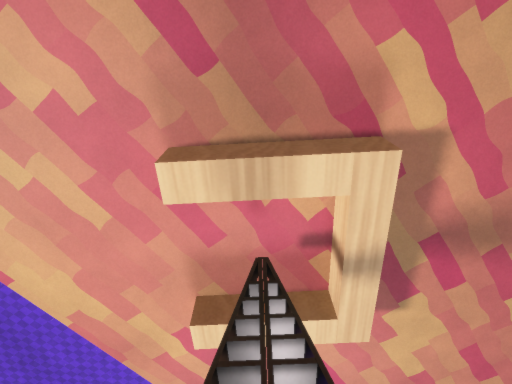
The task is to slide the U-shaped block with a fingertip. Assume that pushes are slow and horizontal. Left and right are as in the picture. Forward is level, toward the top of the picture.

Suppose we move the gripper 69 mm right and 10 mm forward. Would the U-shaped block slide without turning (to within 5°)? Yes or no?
Yes

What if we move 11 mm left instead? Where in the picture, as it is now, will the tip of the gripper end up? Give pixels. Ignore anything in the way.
[240, 263]
